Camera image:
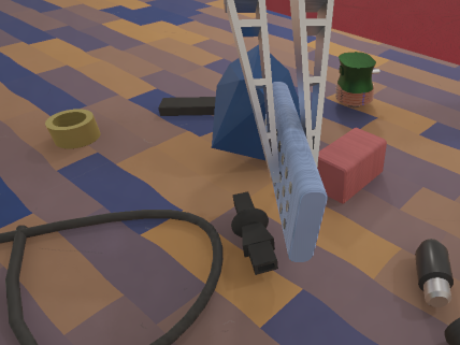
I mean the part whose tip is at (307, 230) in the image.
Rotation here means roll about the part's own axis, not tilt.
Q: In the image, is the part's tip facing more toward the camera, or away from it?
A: toward

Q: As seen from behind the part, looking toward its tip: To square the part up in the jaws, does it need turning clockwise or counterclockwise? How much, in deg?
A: clockwise, 8°
